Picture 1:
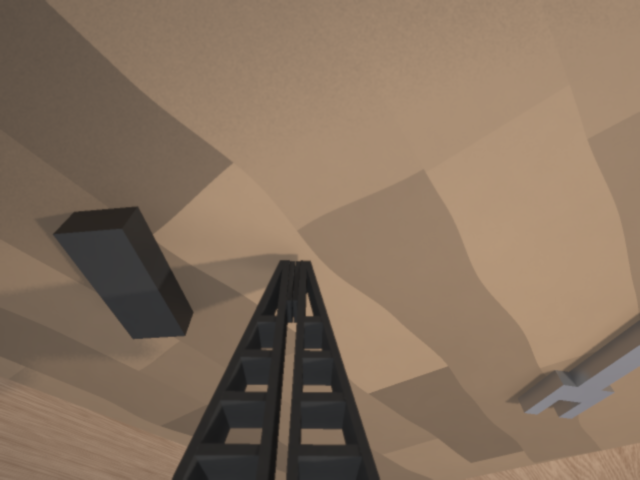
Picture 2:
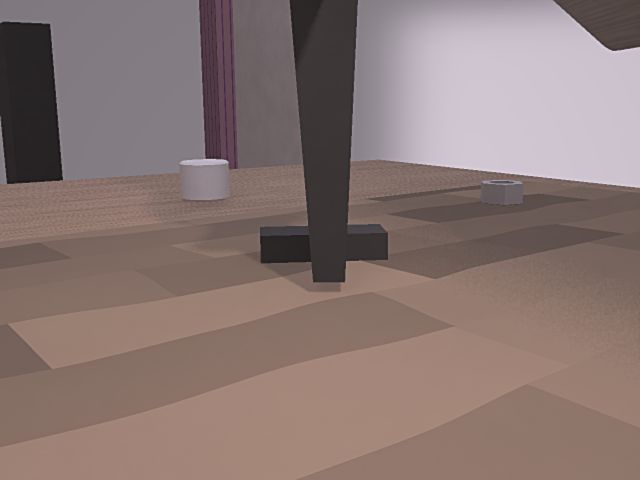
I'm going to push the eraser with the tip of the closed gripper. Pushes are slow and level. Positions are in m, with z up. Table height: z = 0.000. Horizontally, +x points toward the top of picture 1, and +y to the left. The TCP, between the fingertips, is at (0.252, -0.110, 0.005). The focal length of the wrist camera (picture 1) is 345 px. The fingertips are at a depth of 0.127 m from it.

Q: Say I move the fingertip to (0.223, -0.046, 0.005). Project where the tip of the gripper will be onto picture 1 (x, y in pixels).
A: (145, 320)

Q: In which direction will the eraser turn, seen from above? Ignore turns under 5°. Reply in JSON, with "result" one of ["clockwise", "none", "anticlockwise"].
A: {"result": "clockwise"}

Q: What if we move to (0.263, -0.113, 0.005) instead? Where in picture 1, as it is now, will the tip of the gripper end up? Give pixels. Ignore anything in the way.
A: (303, 249)

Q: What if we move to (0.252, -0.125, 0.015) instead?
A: (335, 291)
